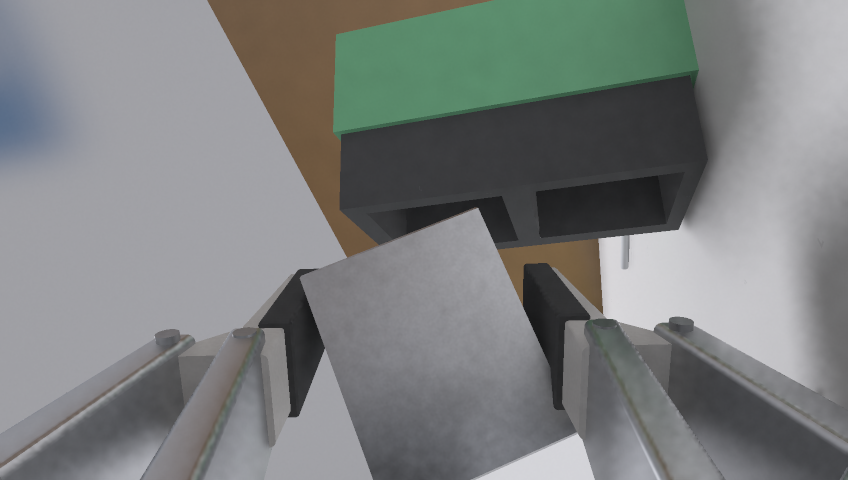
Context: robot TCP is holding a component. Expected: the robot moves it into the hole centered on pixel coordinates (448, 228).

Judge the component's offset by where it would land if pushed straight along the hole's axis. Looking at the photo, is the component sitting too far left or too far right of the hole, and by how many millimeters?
Too far left, 18.3 mm
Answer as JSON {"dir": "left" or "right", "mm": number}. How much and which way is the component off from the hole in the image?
{"dir": "left", "mm": 18.3}
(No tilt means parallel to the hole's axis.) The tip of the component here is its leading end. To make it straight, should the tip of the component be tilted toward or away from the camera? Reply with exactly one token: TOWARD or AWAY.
AWAY
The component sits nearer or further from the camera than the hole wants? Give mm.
Nearer, 64.0 mm.
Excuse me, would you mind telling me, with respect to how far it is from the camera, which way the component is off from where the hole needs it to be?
Too near the camera
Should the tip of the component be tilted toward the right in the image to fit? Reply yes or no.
yes
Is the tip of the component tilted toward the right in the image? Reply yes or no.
no
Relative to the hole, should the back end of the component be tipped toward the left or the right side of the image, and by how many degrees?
Toward the left side, 21 degrees
